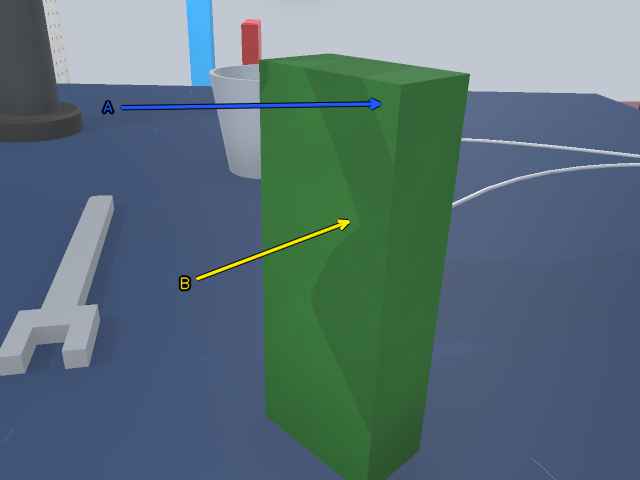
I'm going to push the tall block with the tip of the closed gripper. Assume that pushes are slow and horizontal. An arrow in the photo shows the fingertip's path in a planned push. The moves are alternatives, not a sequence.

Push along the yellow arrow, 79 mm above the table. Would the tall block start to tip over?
Yes

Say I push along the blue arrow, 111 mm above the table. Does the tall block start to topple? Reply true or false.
true
